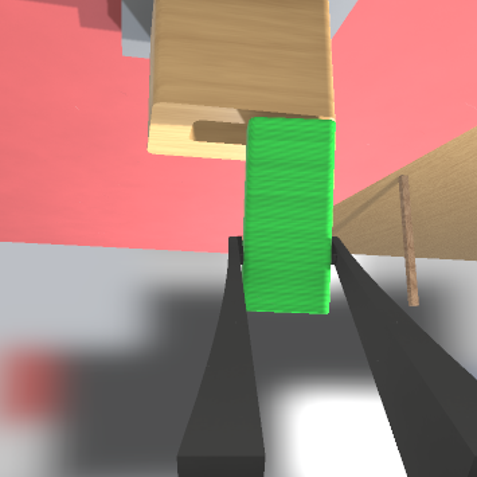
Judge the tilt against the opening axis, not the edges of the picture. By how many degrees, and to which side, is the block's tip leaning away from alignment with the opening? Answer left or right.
3 degrees, right
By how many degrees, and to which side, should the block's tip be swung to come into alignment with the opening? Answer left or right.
3 degrees, left
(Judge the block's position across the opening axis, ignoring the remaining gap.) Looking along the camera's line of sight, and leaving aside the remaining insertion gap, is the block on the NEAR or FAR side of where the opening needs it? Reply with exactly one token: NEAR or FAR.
NEAR
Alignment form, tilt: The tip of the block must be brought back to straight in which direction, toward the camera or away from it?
The tip must be brought back 11° away from the camera.
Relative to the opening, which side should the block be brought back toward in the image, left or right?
Left
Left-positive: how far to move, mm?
23.9 mm
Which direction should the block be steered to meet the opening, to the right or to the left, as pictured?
It should be steered to the left.
